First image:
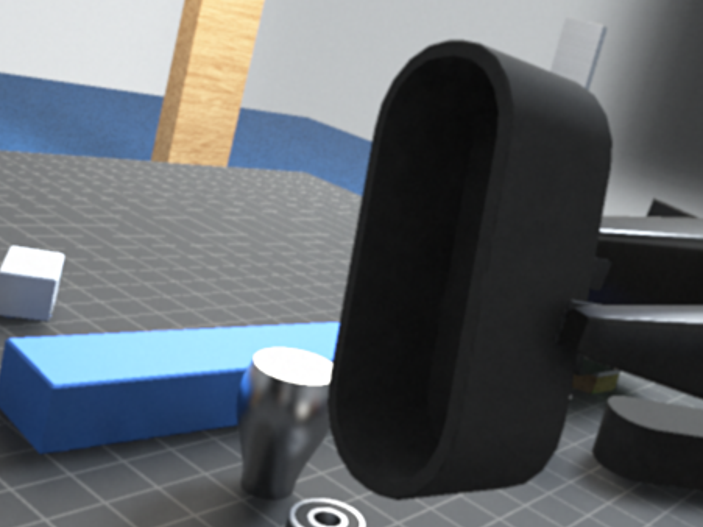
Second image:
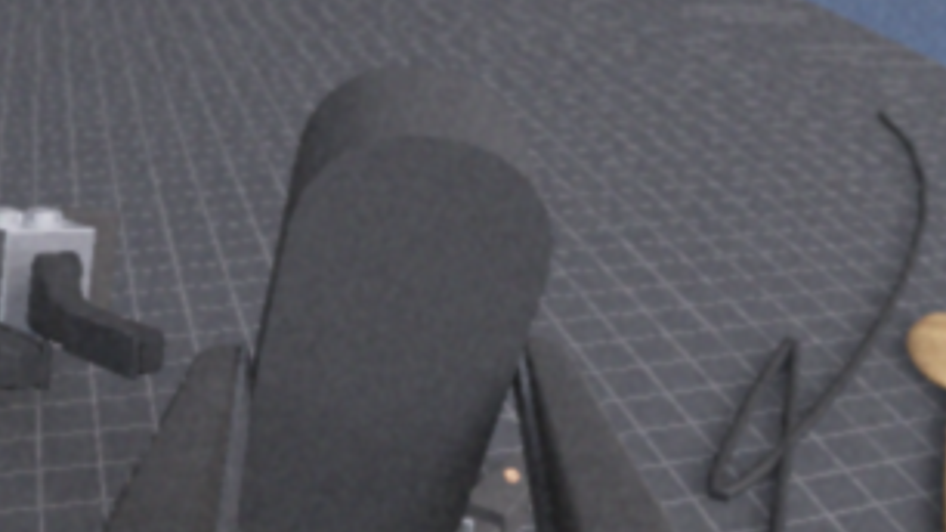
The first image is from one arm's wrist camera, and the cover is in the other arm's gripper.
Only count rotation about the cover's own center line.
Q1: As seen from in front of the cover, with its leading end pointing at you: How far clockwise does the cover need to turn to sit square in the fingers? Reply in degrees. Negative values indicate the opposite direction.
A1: 14
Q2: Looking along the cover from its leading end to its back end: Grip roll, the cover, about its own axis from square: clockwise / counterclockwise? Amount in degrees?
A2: counterclockwise, 14°
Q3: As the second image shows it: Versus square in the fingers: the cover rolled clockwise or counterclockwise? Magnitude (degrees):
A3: clockwise, 14°
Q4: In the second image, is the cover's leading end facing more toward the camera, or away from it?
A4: away
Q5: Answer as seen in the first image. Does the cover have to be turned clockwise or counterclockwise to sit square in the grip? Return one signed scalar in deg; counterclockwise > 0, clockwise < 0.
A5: -14
